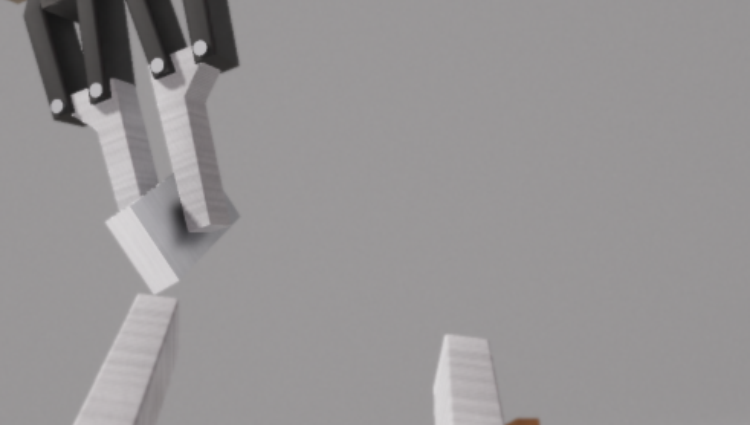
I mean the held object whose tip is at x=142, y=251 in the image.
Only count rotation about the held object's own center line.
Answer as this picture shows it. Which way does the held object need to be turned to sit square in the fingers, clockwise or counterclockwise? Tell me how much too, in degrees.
12° clockwise

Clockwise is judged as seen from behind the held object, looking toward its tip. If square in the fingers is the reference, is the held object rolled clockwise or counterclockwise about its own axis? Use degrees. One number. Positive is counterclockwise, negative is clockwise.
-12

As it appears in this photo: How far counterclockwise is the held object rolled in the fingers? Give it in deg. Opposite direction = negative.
12
